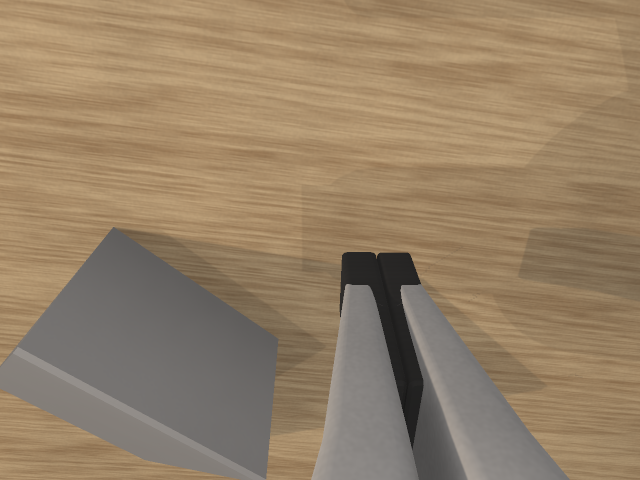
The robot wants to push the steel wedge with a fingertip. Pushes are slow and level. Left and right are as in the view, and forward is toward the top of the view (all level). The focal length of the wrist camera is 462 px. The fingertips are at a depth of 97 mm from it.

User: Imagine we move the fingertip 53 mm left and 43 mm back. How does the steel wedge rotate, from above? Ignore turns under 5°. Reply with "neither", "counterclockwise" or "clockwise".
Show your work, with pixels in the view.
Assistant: The push goes from (373, 282) to (153, 424).
In the view, it goes mostly left.
The center of mass is at (135, 376). Projected to the push's height, it's at (119, 412).
The push's line passes below the center of mass.
Pushing left, below the center of mass, turns it clockwise.
Answer: clockwise

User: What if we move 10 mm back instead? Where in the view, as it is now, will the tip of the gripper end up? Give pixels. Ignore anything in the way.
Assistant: (371, 319)

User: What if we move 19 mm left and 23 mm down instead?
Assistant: (286, 231)
